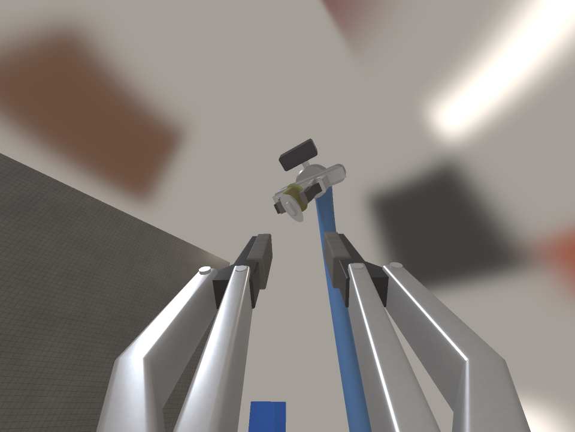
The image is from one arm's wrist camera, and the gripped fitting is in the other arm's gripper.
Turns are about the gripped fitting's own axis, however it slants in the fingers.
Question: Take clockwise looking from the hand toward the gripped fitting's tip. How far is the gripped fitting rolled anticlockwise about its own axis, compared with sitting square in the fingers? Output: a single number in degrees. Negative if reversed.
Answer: -8.1
